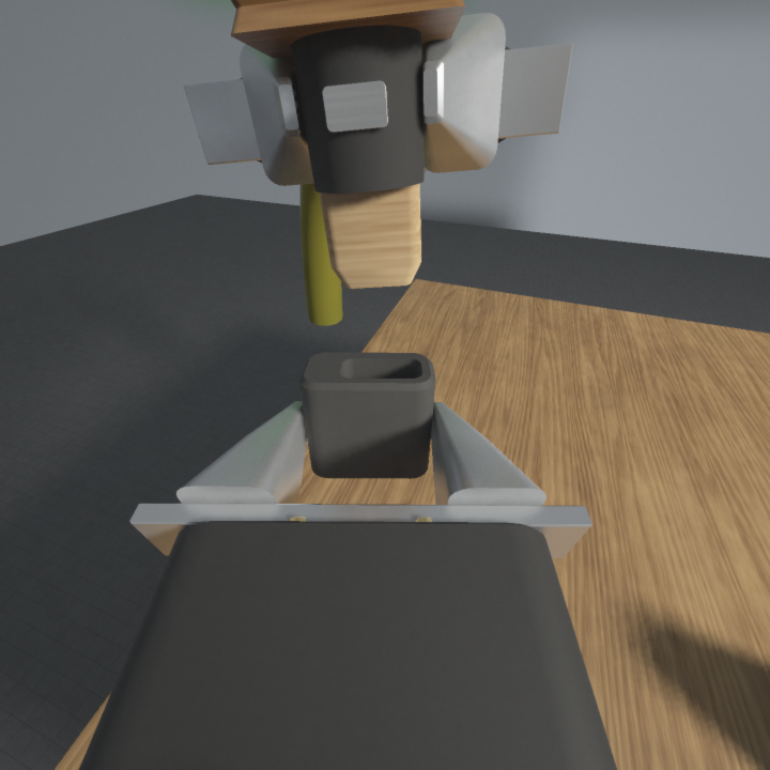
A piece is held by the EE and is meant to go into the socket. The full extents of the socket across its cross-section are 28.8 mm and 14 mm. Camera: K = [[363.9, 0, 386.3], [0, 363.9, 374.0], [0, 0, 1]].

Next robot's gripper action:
Swing the piece's tail end 5° right and 2° farther from the camera, pivoting on its tip. Twist it 2° counterclockwise, as seen from its tail end. Move the piece 0.8 mm right and 2.6 mm closer to the camera. Then slide it straight in.
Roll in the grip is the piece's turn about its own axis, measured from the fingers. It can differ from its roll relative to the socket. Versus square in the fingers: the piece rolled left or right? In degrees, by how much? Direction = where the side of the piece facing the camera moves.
0°
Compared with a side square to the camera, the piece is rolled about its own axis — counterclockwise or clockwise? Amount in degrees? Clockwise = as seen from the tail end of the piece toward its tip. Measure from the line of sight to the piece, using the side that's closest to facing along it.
6° clockwise
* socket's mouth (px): [381, 368]
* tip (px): [378, 281]
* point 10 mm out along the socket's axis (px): [381, 342]
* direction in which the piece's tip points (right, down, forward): [0.08, 0.83, 0.55]
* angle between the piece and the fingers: 90°
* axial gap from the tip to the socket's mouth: 30.3 mm
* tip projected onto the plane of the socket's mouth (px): [379, 364]
